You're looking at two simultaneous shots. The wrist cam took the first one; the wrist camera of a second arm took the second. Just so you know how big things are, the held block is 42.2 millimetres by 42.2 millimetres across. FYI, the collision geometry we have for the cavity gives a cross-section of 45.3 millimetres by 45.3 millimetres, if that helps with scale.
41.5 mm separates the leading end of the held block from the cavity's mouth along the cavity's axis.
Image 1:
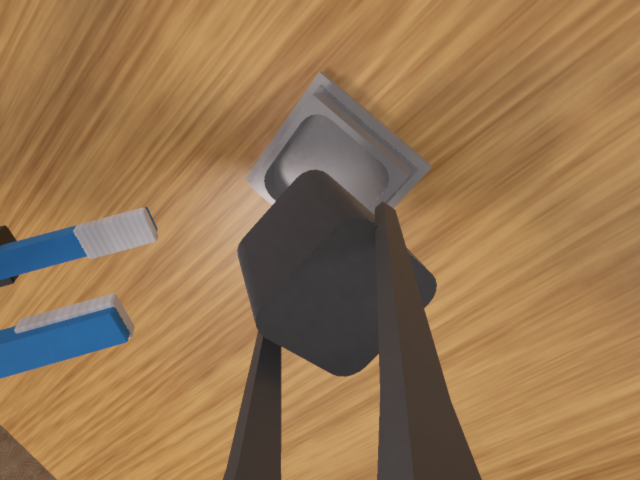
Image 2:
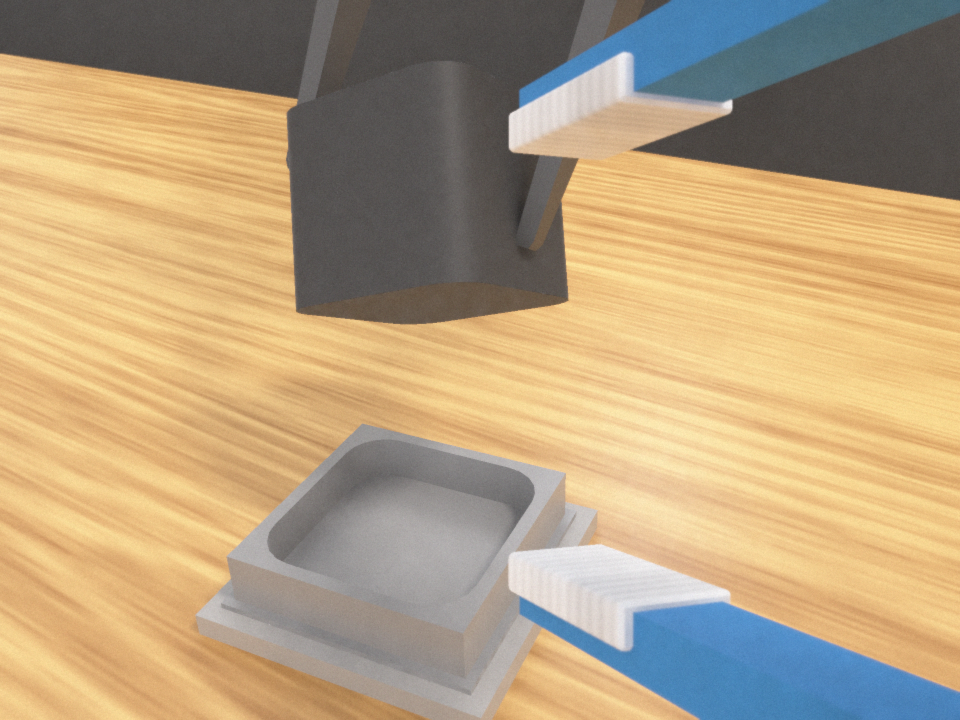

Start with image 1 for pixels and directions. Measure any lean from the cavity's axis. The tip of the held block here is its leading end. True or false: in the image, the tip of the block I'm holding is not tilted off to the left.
False
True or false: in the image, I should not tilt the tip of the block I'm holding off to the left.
True
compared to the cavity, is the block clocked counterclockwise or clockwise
clockwise
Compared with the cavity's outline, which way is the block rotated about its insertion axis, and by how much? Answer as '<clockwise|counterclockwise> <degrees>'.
clockwise 7
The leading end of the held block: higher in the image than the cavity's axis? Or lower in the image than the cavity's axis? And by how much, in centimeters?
1.01 cm lower
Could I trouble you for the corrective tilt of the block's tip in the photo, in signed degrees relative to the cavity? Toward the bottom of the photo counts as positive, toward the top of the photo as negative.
+5°
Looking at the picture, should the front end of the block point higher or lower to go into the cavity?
lower
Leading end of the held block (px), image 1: [313, 242]
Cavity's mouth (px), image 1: [323, 181]
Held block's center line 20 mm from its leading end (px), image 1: [331, 271]
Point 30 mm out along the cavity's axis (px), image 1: [300, 202]
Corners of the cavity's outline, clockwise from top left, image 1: [313, 104], [398, 177], [332, 249], [256, 184]
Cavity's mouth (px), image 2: [404, 512]
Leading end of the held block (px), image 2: [435, 306]
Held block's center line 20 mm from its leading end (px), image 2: [429, 205]
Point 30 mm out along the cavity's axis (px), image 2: [394, 387]
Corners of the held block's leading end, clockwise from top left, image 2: [278, 311], [462, 278], [582, 301], [415, 326]
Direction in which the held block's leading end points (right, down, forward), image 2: [0.06, 0.99, -0.08]
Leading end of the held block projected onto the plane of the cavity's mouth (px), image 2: [445, 480]
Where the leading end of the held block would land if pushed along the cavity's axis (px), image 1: [343, 205]
